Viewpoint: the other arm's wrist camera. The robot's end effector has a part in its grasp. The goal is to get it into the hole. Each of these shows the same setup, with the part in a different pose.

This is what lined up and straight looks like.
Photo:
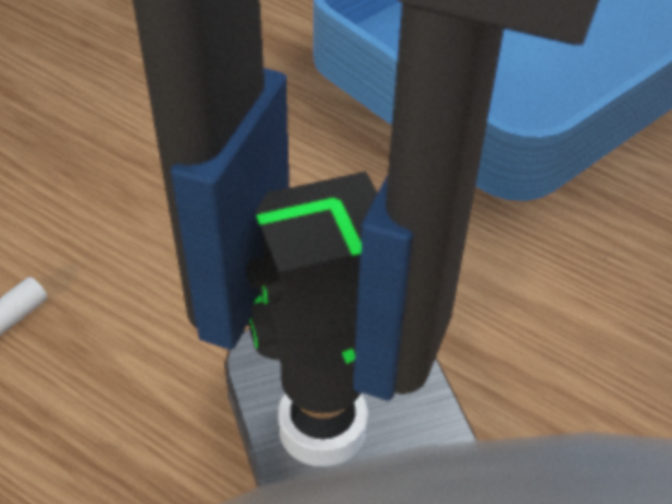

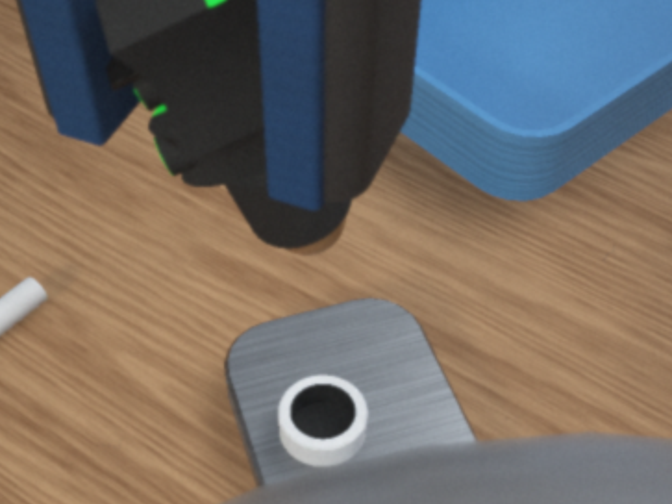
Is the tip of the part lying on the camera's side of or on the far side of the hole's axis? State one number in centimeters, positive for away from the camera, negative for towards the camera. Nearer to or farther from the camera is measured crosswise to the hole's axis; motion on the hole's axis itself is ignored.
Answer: -0.2
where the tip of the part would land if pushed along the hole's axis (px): (313, 420)
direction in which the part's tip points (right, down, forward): [0.27, 0.49, 0.83]
